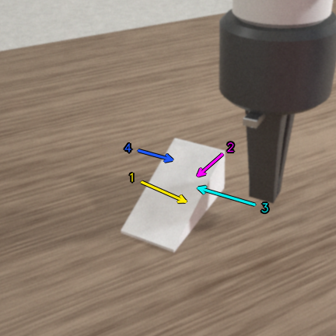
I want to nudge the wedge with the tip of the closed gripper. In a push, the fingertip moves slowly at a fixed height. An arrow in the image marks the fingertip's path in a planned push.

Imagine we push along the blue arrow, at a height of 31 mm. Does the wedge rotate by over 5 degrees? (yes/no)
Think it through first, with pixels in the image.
The push goes from [138, 150] to [171, 159].
In the image, it goes mostly right.
The center of mass is at [182, 188]. Projected to the push's height, it's at [181, 173].
The push's line passes above the center of mass.
Pushing right, above the center of mass, turns it clockwise.
Answer: yes
